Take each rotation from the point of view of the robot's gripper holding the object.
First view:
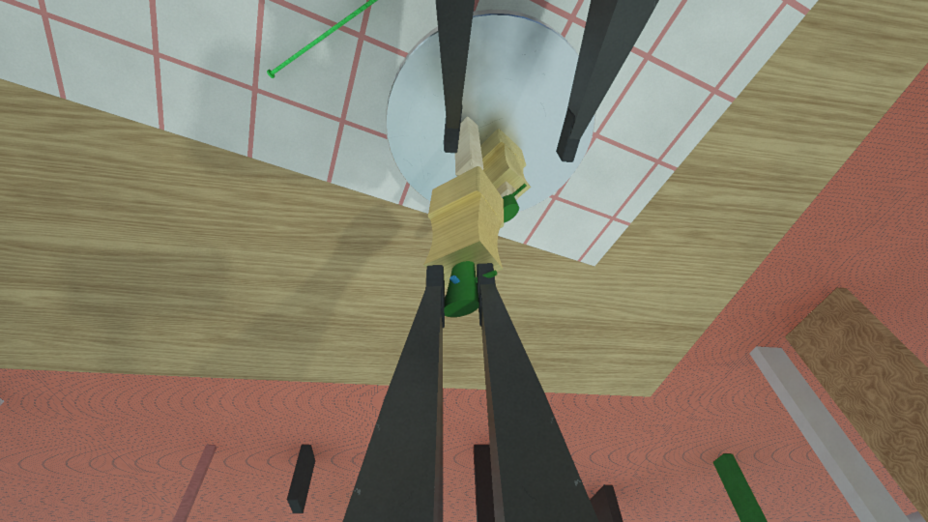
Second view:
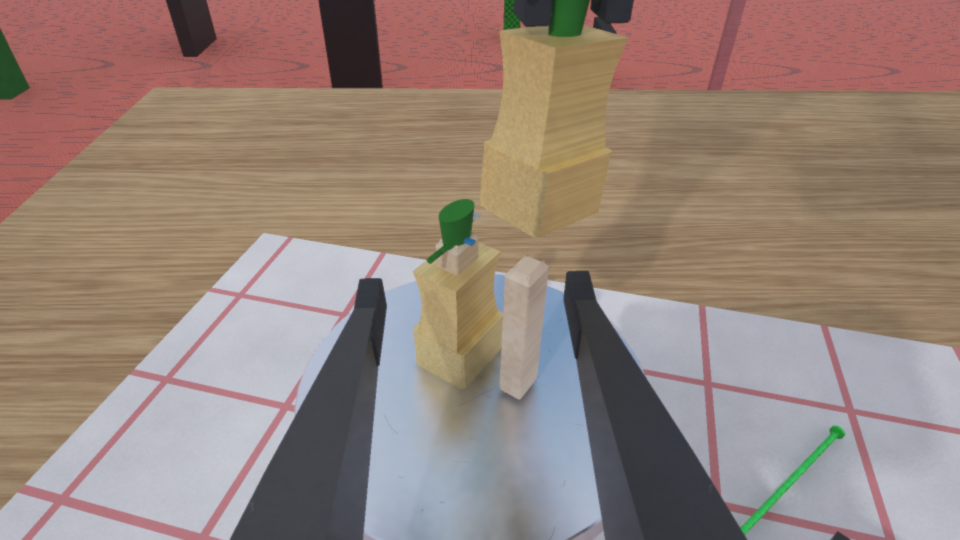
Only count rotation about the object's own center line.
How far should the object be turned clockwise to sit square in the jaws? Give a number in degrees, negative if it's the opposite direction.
+32
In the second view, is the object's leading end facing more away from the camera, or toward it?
Away
